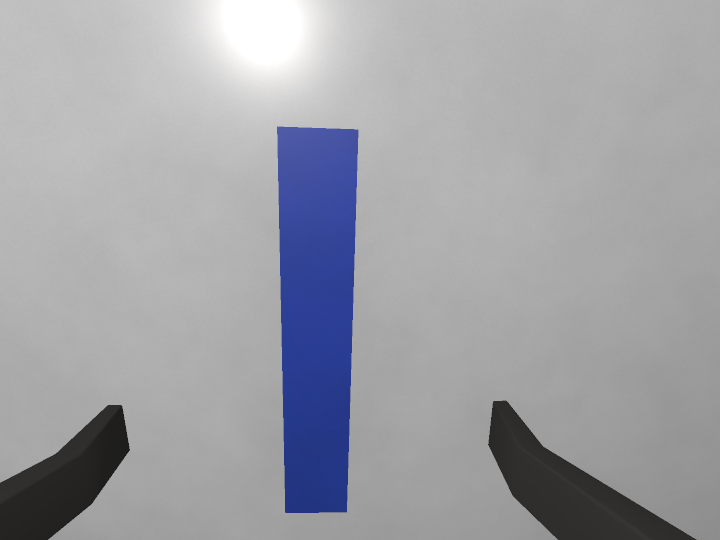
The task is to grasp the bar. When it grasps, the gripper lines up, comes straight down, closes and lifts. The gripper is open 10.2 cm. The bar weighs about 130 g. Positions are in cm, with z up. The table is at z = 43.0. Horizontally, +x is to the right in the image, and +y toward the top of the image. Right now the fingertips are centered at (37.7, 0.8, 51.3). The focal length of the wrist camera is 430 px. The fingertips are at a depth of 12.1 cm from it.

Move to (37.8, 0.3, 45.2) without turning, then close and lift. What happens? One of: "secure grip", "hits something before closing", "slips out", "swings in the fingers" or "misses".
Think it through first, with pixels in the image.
Open fingertips: (201, 343) and (444, 341)
Their height above the table: 2.2 cm
Way in: clear.
The fingers overlap it by 1.0 cm from their tips.
Width at the pads: 2.7 cm
Once gripped, the pads press on it head-on.
Weight: about 130 g
Center of mass: (319, 330), 0.3 cm horizontally from the middle of where it's gripped
The pads can hold that.
Answer: secure grip

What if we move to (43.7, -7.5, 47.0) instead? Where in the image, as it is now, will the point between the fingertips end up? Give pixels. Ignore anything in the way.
(462, 521)

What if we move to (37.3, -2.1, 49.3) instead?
(307, 459)

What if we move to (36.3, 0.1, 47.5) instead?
(281, 377)
